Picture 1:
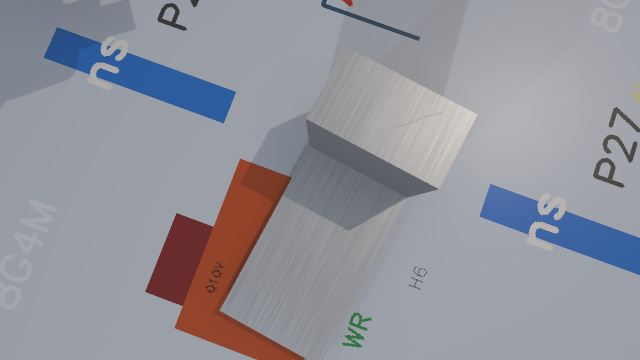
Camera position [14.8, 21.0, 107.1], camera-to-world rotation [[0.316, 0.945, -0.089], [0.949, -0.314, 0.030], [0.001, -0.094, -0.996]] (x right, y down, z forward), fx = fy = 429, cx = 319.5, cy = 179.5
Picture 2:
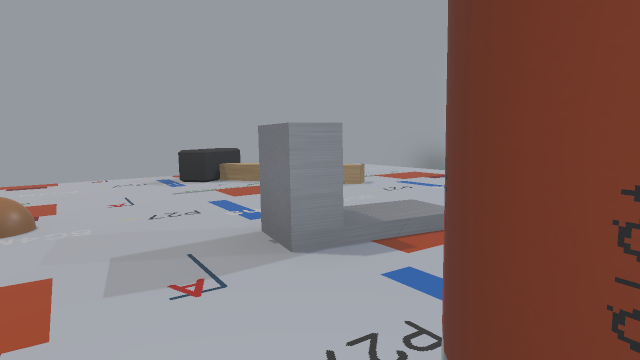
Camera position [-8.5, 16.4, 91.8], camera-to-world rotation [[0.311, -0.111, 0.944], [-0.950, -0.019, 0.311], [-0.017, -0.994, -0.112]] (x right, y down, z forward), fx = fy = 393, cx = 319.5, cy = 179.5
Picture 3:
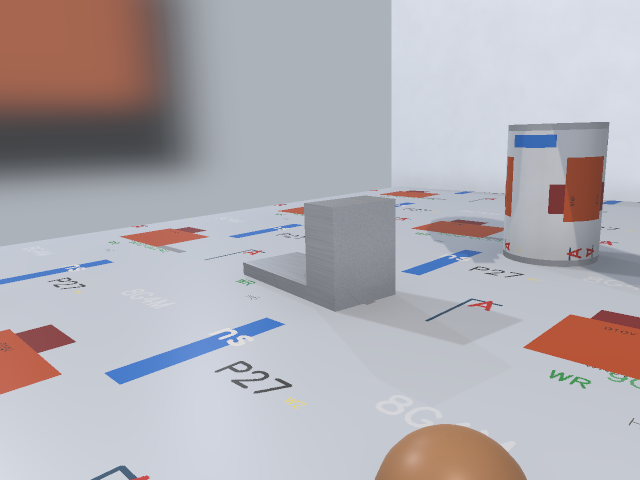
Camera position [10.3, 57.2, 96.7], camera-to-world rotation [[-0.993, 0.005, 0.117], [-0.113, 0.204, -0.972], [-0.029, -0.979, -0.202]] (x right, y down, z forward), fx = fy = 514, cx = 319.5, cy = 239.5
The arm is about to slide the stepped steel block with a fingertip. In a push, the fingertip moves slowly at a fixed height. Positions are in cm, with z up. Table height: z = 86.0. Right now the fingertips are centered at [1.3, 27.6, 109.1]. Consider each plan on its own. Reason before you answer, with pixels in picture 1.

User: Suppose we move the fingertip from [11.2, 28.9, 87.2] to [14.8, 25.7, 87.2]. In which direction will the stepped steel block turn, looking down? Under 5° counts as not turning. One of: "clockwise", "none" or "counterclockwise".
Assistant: Center of mass: [357, 174]
Path: [455, 95] to [416, 188]
Looking along the push, its line passes 2.8 cm left of the center of mass.
Pushing on the left turns it clockwise.
Answer: clockwise

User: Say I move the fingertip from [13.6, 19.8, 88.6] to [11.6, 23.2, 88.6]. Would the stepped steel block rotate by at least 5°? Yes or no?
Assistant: Center of mass: [357, 174]
Path: [286, 202] to [345, 135]
Looking along the push, its line passes 1.5 cm left of the center of mass.
Pushing on the left turns it clockwise.
Answer: Yes
